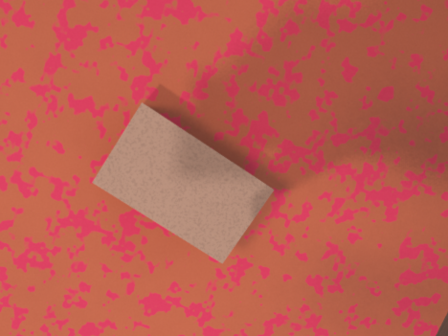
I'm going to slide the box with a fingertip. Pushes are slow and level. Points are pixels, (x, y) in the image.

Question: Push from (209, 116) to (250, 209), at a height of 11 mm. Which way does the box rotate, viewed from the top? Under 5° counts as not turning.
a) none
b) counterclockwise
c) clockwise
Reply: c
